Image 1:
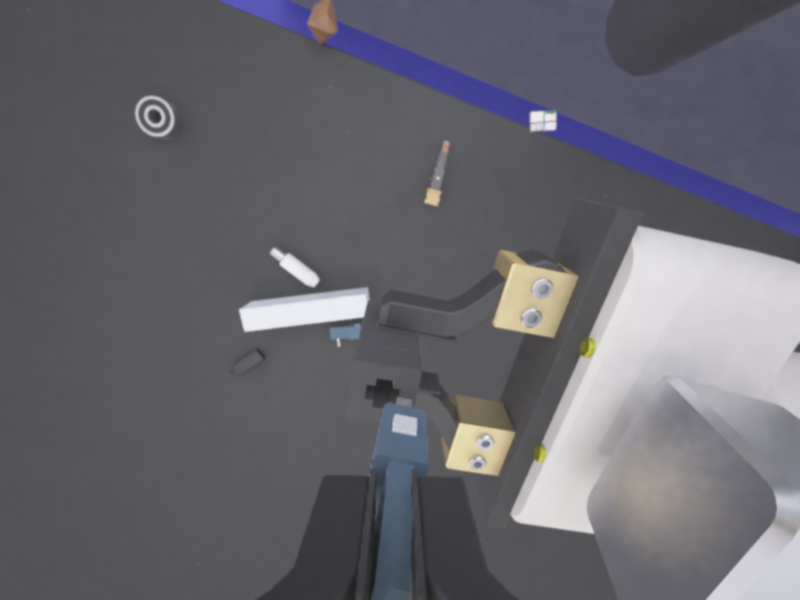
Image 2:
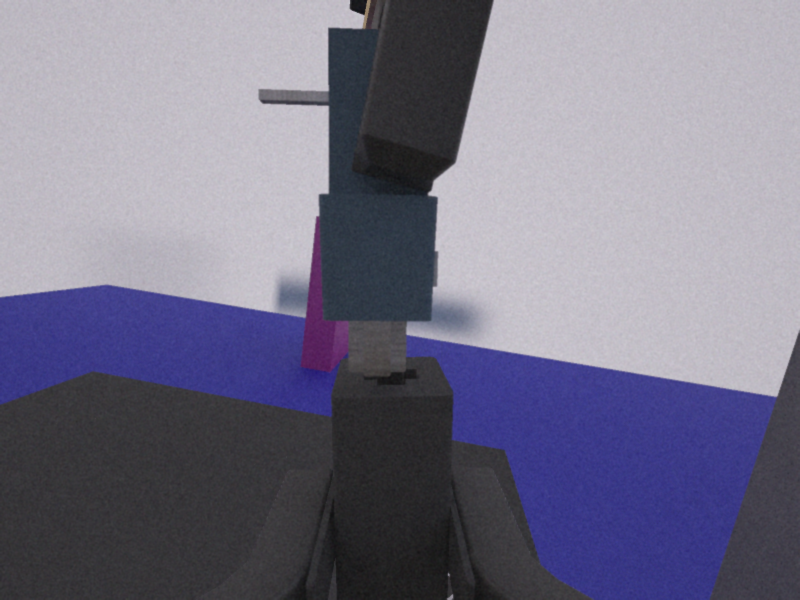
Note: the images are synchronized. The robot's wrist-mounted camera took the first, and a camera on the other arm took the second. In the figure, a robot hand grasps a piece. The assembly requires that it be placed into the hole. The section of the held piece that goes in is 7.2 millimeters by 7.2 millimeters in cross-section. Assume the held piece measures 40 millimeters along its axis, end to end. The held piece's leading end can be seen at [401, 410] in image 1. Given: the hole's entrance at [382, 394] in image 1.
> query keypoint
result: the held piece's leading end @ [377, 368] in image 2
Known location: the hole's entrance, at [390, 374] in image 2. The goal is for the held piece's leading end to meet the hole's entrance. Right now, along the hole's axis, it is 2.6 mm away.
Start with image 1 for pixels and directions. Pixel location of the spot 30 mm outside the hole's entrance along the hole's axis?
[374, 514]

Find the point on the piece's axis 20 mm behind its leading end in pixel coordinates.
[395, 483]

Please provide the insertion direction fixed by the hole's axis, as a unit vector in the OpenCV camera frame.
[0.00, -0.36, 0.93]

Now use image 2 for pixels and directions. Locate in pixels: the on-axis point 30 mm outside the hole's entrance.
[390, 156]

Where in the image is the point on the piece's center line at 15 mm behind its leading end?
[378, 252]

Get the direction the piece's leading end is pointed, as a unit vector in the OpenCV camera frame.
[-0.01, 1.00, 0.10]

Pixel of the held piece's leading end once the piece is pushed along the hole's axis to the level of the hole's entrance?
[377, 387]

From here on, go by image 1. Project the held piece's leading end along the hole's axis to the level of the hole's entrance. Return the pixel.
[401, 403]

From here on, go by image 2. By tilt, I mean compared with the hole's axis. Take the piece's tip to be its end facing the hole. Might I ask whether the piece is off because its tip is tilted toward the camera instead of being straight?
Yes

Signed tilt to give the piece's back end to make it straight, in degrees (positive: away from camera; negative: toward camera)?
-4°

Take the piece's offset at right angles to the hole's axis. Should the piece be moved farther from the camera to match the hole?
Yes

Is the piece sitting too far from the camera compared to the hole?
No

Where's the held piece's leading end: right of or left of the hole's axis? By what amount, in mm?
2 mm left

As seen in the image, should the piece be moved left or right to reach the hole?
Right

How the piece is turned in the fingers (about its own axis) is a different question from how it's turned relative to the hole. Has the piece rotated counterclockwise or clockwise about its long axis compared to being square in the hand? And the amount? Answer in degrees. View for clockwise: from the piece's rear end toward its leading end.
10 deg clockwise
